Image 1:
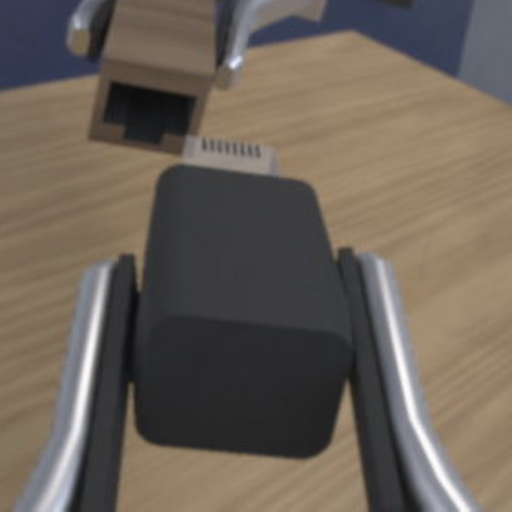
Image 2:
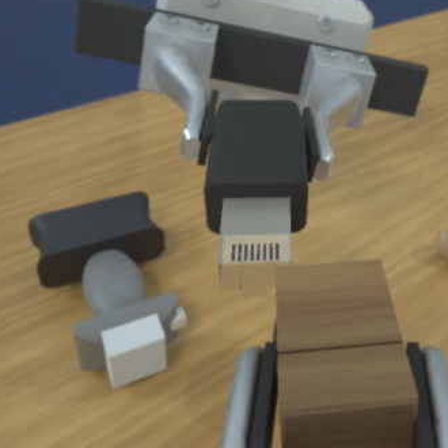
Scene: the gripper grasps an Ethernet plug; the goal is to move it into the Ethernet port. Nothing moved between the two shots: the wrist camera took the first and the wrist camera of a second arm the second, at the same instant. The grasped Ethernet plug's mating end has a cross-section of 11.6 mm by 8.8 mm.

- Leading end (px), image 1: [226, 163]
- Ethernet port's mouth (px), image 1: [149, 109]
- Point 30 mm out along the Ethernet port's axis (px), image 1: [127, 272]
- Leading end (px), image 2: [255, 276]
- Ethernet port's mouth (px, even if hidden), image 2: [328, 299]
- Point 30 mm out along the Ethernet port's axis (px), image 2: [313, 192]
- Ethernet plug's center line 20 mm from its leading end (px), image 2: [257, 190]
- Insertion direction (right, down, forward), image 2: [0.12, 0.45, -0.89]
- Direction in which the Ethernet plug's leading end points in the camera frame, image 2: [0.10, 0.61, -0.78]
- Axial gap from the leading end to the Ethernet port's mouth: 8 mm
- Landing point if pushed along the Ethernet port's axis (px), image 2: [254, 310]
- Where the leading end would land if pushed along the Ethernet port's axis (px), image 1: [225, 128]
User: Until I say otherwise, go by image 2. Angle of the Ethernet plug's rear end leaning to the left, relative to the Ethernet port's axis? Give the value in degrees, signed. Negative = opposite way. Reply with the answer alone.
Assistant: -1
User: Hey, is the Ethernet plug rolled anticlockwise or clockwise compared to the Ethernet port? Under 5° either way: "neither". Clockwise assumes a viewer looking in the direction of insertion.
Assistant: neither
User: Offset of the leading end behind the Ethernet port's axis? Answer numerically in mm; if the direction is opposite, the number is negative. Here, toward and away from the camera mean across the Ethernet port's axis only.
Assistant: +1
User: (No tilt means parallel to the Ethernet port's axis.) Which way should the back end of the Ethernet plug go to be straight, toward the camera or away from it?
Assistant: Away from the camera, by 11°.
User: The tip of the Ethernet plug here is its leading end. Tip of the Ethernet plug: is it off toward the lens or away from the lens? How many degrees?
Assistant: Away from the lens, 11°
